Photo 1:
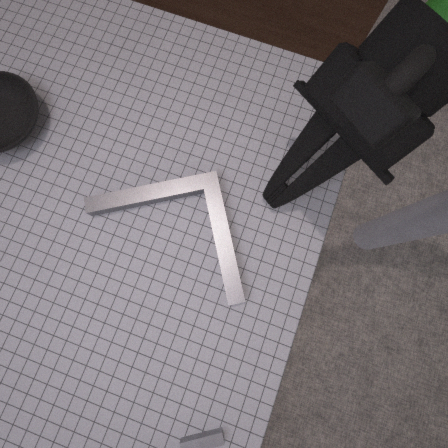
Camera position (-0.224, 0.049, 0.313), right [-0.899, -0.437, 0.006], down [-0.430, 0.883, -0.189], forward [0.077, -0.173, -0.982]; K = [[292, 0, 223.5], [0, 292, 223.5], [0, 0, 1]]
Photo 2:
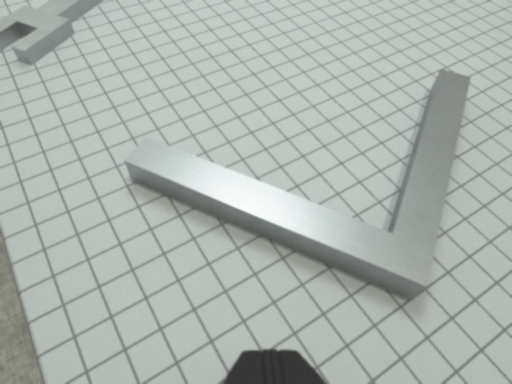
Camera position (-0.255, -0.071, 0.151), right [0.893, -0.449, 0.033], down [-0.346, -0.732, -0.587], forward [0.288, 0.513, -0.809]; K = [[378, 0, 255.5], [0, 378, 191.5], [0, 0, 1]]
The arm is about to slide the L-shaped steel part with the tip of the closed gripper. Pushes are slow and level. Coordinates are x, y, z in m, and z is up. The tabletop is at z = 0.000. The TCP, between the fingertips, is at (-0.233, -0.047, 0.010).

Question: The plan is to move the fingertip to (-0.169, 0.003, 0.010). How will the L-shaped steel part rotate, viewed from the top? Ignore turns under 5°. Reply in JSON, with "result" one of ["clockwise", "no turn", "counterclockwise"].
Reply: {"result": "no turn"}
